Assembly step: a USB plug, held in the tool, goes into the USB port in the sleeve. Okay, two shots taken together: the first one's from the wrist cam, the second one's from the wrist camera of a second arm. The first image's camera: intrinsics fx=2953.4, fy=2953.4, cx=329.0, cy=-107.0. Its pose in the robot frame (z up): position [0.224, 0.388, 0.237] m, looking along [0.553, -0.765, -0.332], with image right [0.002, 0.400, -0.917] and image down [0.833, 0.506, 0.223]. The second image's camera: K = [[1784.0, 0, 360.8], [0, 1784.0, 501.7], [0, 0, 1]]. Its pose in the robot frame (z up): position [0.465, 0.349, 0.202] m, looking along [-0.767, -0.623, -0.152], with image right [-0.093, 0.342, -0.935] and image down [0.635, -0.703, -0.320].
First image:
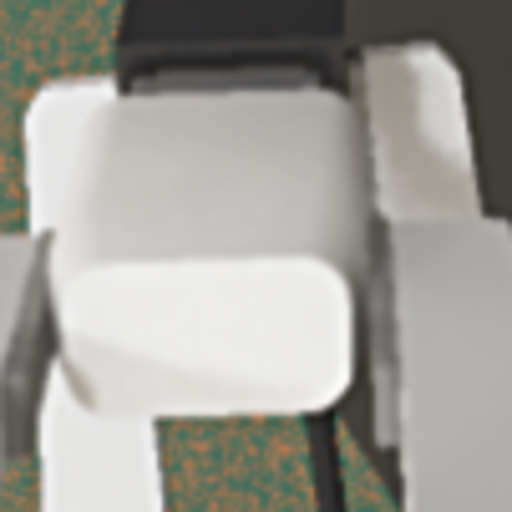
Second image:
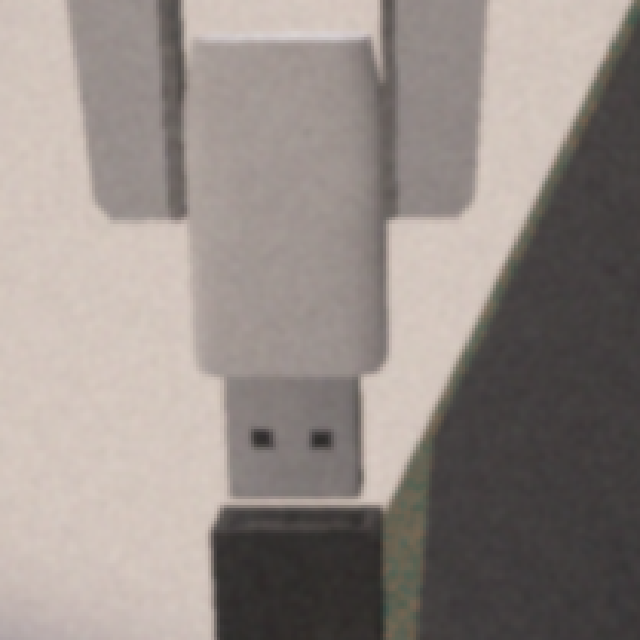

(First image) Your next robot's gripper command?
It's lined up and straight, so push it straight in.
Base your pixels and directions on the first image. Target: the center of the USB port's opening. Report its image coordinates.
(231, 96)
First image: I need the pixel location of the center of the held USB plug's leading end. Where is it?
(230, 108)
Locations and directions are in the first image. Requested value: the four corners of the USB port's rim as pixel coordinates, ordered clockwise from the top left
(134, 64), (324, 57), (327, 129), (138, 135)
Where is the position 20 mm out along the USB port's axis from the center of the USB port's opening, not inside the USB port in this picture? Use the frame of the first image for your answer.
(221, 195)
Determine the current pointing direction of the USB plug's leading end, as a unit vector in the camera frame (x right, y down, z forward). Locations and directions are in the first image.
[0.00, -0.22, 0.98]
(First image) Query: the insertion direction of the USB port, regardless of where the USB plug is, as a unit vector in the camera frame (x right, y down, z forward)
[0.00, -0.22, 0.98]
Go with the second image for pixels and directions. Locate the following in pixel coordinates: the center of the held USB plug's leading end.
(296, 492)
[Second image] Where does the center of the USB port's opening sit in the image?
(297, 518)
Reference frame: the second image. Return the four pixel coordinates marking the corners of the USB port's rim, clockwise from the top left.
(234, 509), (366, 510), (363, 528), (226, 527)
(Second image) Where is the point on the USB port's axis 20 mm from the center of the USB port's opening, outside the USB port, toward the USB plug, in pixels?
(290, 303)
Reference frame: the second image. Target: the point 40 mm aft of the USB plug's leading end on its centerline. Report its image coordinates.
(281, 39)
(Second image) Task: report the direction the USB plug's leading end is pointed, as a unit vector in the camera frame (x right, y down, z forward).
[0.02, 0.95, 0.32]
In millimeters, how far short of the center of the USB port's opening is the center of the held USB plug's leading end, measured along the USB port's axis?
3 mm
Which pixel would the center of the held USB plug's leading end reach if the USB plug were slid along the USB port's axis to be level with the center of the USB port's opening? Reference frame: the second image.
(297, 518)
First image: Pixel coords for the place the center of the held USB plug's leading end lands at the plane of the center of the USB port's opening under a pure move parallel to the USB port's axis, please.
(231, 96)
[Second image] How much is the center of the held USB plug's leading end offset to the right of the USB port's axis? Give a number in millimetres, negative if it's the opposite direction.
0
